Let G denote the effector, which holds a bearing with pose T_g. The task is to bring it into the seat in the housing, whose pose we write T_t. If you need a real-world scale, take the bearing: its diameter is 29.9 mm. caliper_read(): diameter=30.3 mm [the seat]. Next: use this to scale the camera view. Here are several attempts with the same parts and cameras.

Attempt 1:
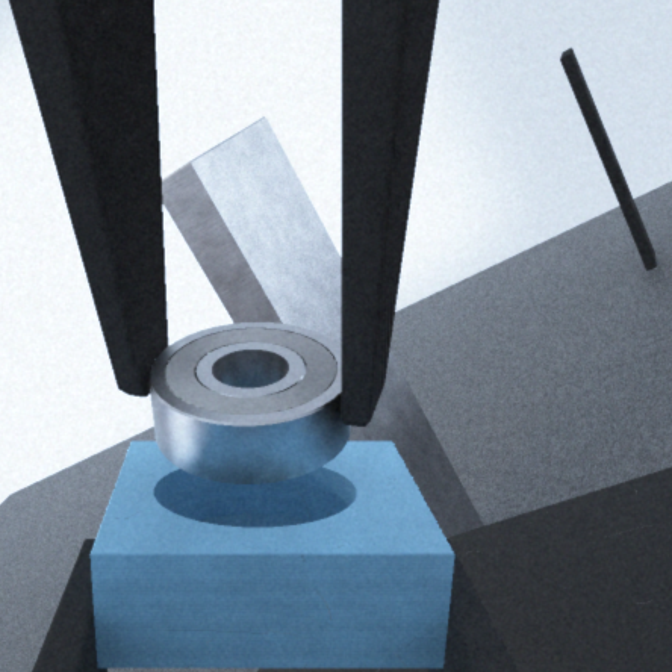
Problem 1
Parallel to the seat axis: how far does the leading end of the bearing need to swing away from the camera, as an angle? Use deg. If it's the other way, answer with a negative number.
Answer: -17

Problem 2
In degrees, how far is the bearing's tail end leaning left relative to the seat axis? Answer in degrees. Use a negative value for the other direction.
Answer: 2
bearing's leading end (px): (252, 426)
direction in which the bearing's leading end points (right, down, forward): [0.04, 0.77, 0.63]
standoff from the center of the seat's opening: 8 mm

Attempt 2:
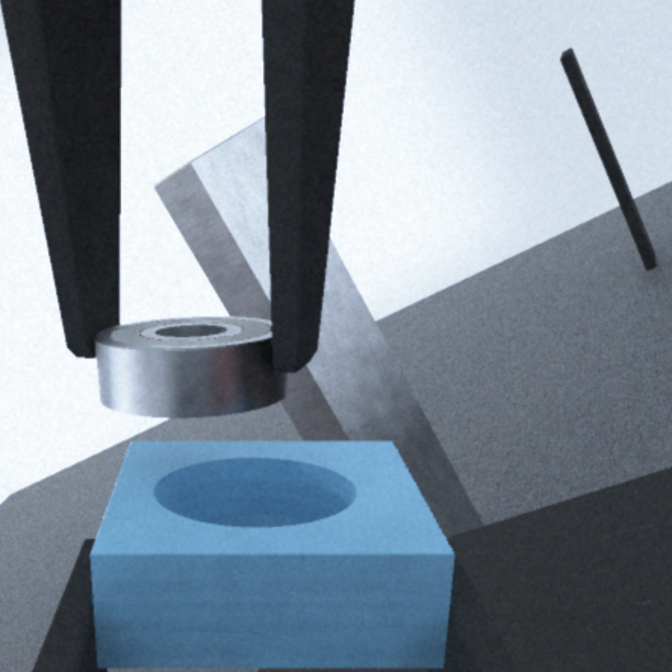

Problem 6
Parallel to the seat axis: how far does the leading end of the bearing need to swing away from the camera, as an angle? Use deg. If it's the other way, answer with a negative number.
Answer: 1

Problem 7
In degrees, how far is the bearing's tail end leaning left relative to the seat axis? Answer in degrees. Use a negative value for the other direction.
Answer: 2
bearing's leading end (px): (194, 394)
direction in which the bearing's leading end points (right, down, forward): [0.03, 0.93, 0.37]
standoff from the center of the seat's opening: 11 mm

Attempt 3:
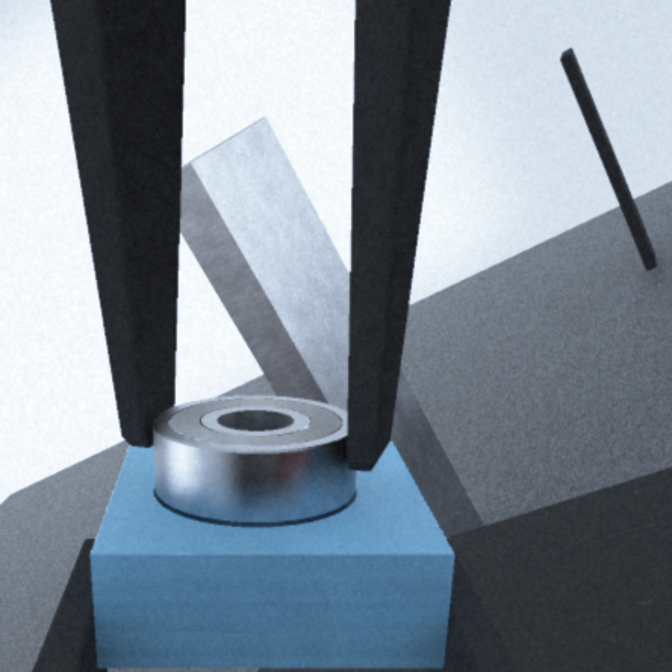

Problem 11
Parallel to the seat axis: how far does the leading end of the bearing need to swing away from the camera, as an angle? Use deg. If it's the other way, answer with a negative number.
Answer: 0

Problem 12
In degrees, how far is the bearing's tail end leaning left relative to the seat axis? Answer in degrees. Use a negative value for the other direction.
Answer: 0
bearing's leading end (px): (255, 484)
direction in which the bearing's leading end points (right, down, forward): [0.00, 0.93, 0.38]
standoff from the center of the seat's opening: 1 mm

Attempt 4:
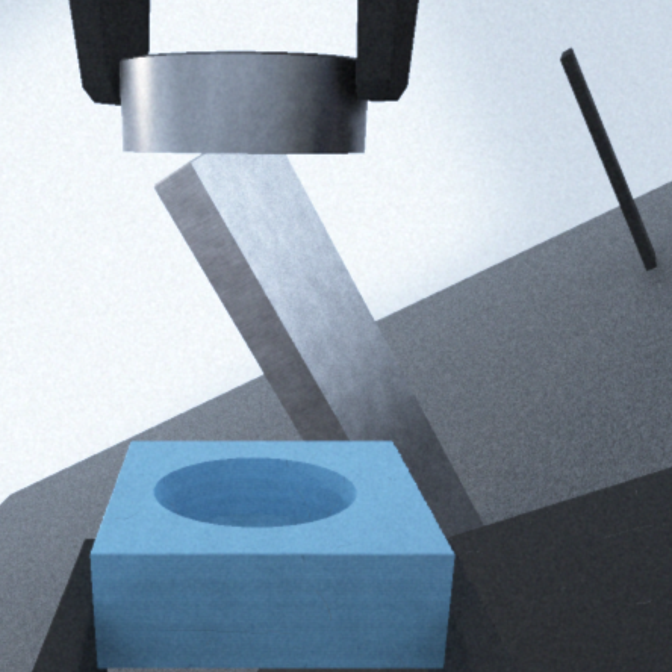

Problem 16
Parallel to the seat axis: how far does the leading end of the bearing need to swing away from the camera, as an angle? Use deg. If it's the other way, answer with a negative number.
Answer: -1

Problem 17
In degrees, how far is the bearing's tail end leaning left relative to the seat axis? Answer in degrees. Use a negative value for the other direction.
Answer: 0
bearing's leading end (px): (243, 152)
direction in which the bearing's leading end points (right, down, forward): [-0.01, 0.92, 0.39]
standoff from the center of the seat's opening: 47 mm

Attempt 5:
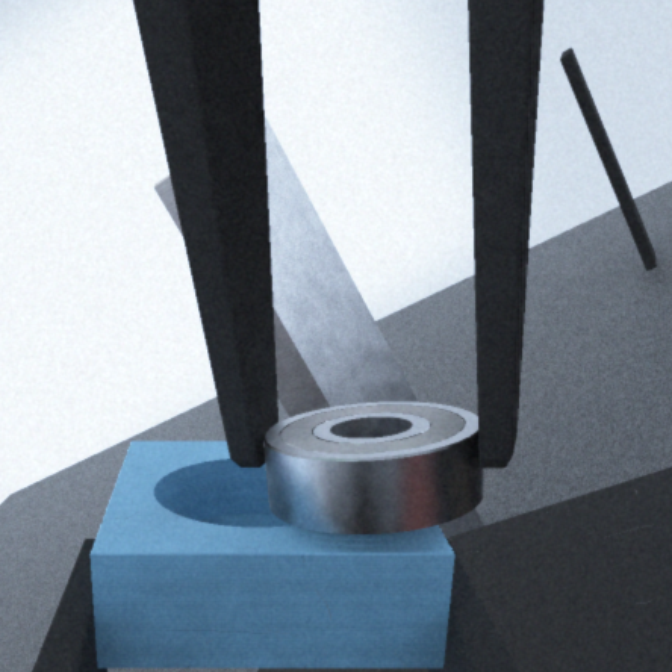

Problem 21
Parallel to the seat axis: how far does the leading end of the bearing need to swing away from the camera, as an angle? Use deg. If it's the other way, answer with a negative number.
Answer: 1

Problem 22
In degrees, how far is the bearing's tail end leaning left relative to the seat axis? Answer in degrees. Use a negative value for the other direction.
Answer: 6
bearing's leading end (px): (374, 495)
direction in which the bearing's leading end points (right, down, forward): [0.10, 0.93, 0.35]
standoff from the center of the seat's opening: 2 mm

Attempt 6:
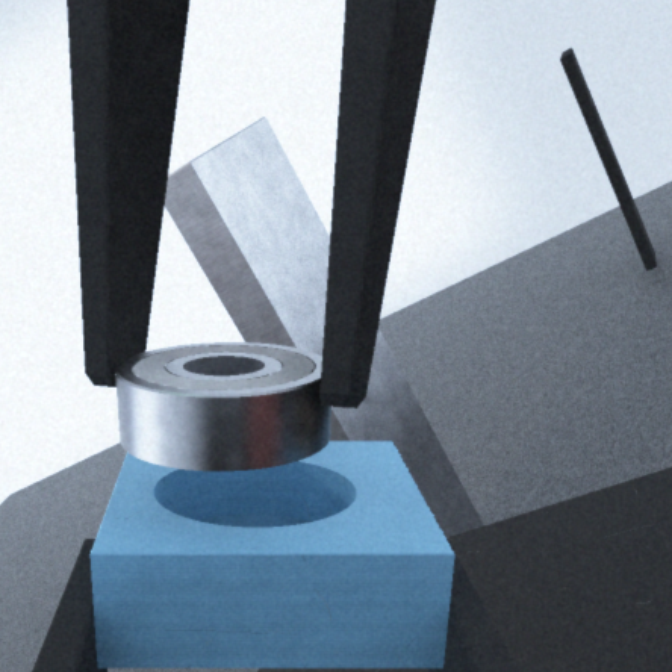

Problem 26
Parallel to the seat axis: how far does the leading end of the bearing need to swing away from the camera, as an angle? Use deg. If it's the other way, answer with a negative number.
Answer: -2

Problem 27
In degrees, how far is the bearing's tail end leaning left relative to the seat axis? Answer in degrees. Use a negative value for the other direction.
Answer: 1
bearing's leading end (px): (225, 434)
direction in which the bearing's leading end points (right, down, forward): [0.01, 0.91, 0.41]
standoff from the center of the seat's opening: 10 mm

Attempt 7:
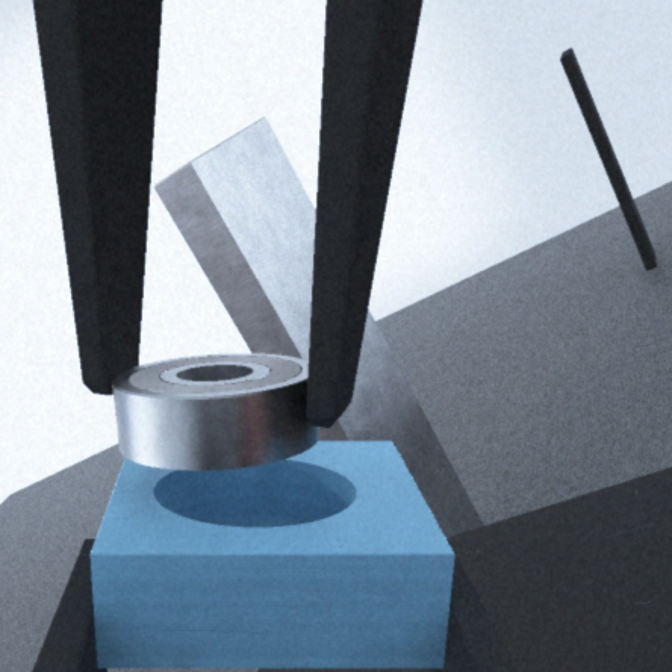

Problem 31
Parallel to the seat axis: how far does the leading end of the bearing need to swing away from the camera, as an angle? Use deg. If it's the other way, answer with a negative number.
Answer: 1

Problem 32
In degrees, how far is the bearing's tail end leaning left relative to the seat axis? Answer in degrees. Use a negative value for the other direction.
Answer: 3
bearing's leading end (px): (219, 439)
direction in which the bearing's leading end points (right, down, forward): [0.06, 0.93, 0.36]
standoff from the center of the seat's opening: 7 mm

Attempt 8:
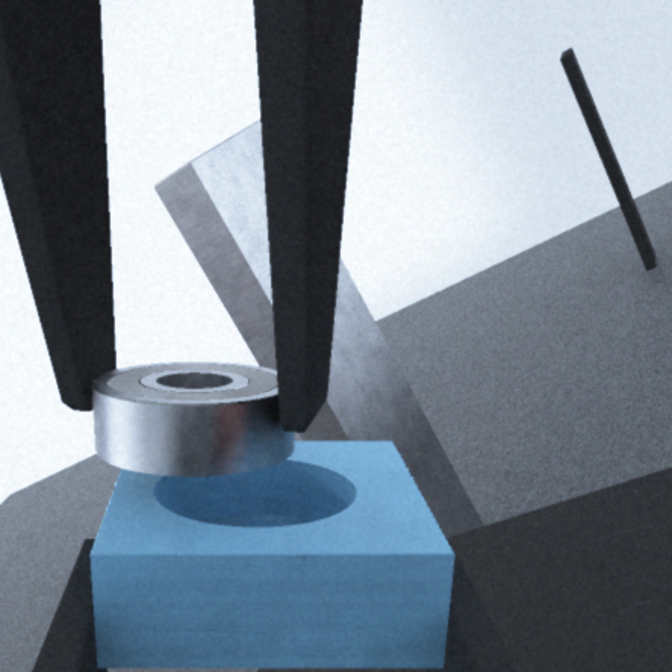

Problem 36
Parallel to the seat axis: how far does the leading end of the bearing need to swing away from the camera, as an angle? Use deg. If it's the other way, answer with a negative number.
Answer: 1

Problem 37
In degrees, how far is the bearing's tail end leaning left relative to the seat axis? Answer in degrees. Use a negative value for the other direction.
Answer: 0
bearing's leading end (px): (195, 446)
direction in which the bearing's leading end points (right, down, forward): [-0.01, 0.93, 0.36]
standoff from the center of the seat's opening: 6 mm
